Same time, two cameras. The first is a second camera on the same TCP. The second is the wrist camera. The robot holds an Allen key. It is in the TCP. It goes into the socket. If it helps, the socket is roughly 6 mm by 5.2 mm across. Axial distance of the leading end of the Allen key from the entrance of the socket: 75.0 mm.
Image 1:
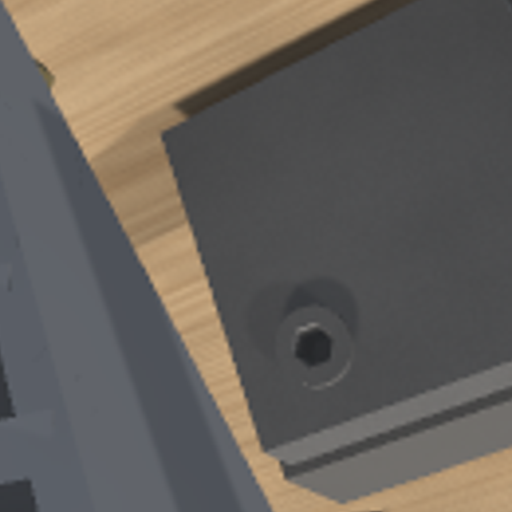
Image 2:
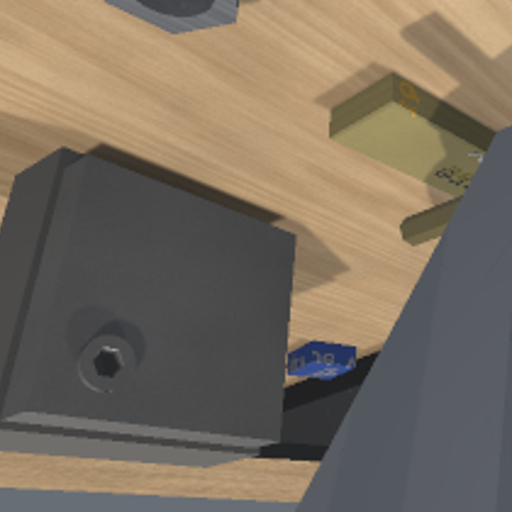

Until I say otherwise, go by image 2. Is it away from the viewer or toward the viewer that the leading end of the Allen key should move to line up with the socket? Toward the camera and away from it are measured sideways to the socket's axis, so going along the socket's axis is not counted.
Toward
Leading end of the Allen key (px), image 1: x=37, y=87
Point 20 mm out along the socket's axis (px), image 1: x=248, y=306
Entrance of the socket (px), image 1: x=312, y=345
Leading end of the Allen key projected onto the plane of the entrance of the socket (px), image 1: x=330, y=287
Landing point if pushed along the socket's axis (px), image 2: x=139, y=335
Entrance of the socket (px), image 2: x=108, y=362
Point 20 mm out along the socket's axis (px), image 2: x=169, y=339
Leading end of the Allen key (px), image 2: x=408, y=232
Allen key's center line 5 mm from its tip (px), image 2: x=431, y=223
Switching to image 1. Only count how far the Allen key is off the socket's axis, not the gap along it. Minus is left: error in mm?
4 mm
